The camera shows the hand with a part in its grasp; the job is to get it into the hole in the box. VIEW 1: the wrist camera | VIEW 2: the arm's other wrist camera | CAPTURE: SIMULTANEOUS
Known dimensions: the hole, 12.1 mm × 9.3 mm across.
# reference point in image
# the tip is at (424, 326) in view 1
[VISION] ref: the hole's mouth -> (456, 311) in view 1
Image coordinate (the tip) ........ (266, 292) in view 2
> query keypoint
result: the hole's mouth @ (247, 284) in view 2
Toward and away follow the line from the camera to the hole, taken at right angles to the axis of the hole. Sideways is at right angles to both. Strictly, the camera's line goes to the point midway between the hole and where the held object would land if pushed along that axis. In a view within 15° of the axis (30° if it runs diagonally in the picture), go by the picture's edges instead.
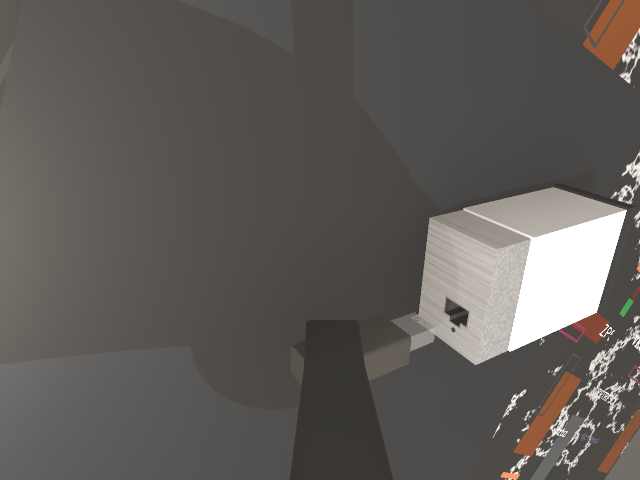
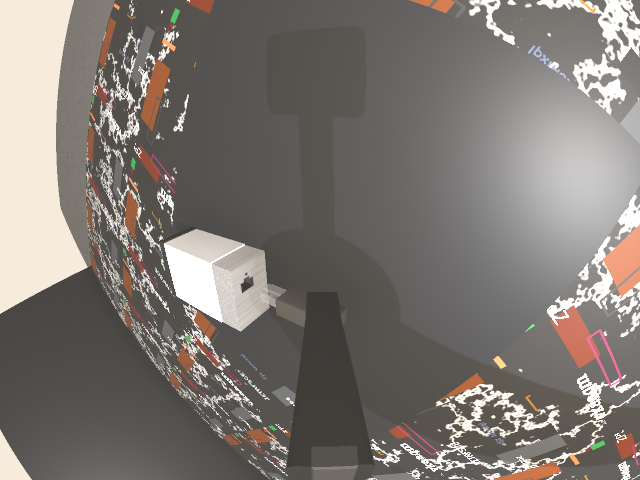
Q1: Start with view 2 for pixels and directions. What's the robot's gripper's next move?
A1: Tilt the part's tail end 2° toward the top of the picture, pivoting on its tip. Move the part 1.0 mm to the far side. Then push it straight in.
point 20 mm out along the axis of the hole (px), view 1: (417, 326)
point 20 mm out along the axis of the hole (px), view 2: (270, 293)
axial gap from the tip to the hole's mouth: 17.1 mm
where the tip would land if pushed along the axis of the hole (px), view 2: (246, 284)
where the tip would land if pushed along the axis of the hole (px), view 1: (457, 314)
